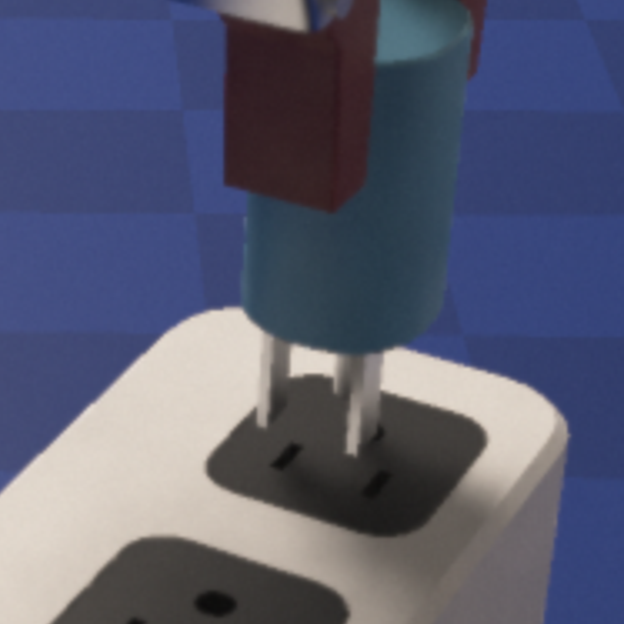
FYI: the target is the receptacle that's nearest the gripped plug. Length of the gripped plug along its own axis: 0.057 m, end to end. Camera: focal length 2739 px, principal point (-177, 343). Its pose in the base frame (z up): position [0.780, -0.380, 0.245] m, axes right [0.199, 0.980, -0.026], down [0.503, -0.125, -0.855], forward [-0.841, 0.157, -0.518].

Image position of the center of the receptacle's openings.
(347, 451)
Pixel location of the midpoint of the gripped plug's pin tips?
(332, 413)
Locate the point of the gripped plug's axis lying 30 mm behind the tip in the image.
(348, 213)
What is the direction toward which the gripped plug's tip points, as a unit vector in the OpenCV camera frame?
[0.03, 0.86, 0.52]
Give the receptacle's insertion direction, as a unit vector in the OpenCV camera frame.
[0.03, 0.86, 0.52]
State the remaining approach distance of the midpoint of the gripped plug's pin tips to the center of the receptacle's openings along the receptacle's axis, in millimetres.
5.2 mm
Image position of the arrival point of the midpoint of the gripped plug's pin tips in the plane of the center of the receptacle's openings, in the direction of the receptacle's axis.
(329, 446)
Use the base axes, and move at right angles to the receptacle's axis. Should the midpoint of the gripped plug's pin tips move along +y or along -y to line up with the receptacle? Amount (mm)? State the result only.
+y, 1.8 mm
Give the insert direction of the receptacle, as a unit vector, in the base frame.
[0.00, 0.00, -1.00]
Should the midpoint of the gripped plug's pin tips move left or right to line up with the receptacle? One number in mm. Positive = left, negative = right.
-2.4
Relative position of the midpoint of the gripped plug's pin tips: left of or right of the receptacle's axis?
left
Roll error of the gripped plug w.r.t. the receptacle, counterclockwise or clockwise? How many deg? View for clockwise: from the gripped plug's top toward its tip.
0.0°
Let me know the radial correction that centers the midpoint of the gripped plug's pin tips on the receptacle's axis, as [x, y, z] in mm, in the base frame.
[1.9, 1.8, 0.0]
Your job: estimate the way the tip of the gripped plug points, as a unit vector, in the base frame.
[0.00, 0.00, -1.00]
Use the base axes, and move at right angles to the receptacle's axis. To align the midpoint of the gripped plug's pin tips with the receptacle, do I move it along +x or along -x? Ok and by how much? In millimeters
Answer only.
+x, 1.9 mm
